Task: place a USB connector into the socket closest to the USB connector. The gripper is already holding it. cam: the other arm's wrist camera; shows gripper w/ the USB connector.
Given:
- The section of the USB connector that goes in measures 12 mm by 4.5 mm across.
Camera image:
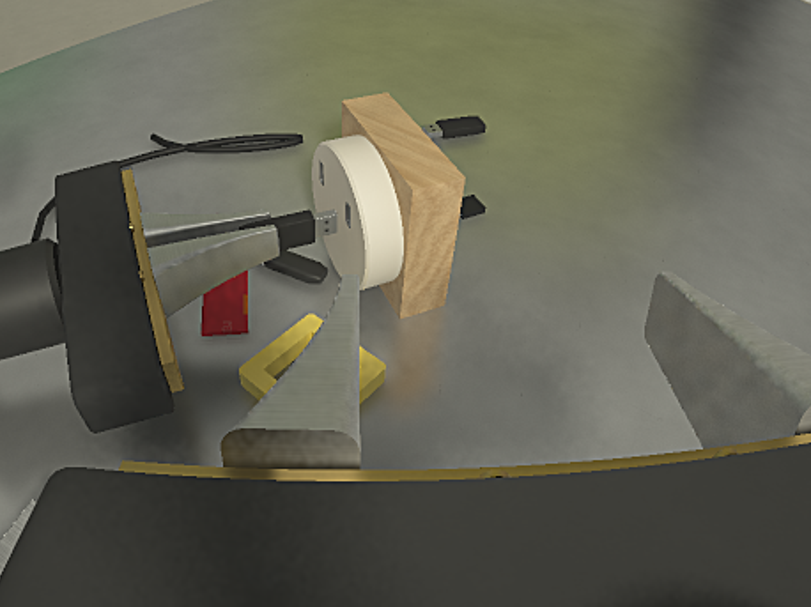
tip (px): (336, 221)
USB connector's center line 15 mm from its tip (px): (307, 227)
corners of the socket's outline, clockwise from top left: (346, 202), (350, 208), (349, 227), (346, 221)
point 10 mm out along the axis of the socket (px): (329, 219)
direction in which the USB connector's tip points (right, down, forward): [0.94, -0.22, 0.27]
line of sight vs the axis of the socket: 73 degrees
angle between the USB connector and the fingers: 2 degrees
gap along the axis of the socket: 7 mm
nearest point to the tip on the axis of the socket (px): (334, 218)
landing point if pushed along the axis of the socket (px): (349, 217)
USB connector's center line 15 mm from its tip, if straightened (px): (307, 228)
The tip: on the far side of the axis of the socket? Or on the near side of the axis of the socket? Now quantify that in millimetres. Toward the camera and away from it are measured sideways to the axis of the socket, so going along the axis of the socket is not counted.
Can't tell exactly from this view: probably between 11 mm to the near side and 2 mm to the far side. A closer look or another angle would help.
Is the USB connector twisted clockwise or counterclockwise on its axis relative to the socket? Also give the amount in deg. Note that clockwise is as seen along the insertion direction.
Can't tell exactly from this view: somewhere between 17 degrees clockwise and 18 degrees counterclockwise. A closer look or another angle would help.
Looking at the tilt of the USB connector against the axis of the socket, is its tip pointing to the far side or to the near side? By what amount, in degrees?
2 degrees to the near side
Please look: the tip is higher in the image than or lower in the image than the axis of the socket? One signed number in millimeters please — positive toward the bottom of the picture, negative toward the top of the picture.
+2
